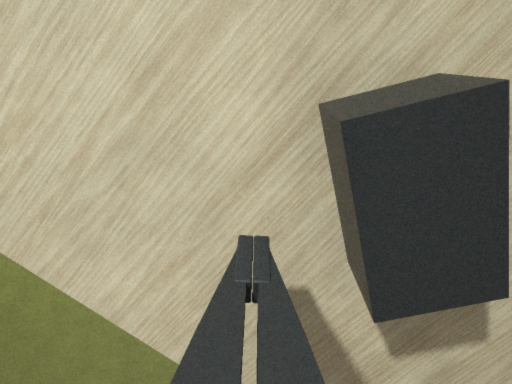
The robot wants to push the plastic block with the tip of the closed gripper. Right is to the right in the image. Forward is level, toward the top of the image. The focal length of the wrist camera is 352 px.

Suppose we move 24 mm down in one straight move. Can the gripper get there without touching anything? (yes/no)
yes

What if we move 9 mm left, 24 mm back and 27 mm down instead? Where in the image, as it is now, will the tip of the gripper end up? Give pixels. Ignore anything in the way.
(236, 261)

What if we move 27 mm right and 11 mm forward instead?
(325, 219)
